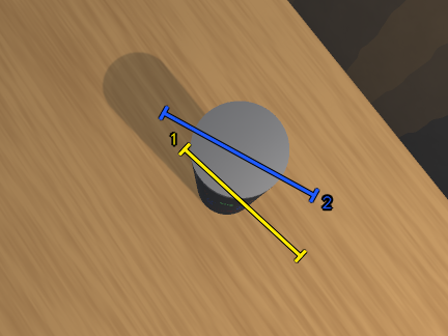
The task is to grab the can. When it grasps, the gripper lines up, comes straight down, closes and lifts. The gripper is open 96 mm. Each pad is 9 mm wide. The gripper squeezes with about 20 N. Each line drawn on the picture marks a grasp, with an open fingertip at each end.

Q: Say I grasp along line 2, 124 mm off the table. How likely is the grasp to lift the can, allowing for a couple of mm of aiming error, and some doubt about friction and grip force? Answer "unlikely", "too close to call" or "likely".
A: likely
